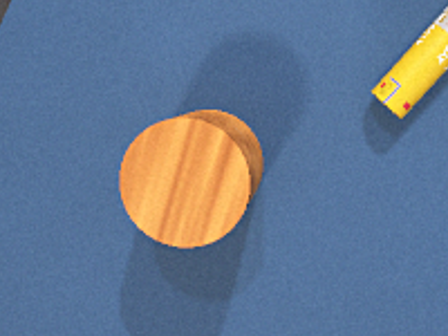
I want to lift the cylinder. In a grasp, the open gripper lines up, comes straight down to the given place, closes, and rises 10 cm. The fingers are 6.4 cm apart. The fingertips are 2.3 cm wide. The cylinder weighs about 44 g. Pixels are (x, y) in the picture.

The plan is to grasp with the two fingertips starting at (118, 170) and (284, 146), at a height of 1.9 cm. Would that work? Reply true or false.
true
